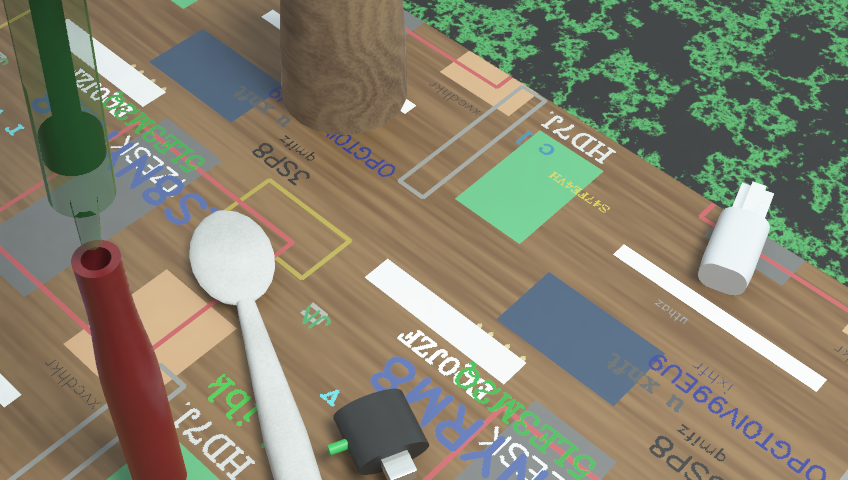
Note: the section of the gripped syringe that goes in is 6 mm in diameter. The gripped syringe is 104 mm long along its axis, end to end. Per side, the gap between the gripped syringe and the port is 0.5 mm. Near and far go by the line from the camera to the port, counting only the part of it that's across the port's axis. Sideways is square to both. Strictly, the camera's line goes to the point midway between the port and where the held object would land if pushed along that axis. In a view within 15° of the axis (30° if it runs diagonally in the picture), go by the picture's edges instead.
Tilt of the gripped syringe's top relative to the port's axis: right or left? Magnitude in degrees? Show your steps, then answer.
Tip at (91, 241)
50 mm back along its center line: (60, 78)
If it were straight, that would be at (43, 78)
The difference has a component of 15.8 px right
At about 5.32 px/mm, that's 15.8 / 5.32 = 3.0 mm
Its top leans asin(3.0 / 50) = 3° that way, so its tip points left
Answer: 3° right
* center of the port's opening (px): (96, 258)
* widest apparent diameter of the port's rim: 31 px
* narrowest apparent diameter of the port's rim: 23 px
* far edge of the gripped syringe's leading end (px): (89, 234)
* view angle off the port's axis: 41°
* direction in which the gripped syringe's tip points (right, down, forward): [-0.09, 0.64, 0.77]
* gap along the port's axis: 6.3 mm
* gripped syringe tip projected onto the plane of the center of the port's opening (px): (96, 259)
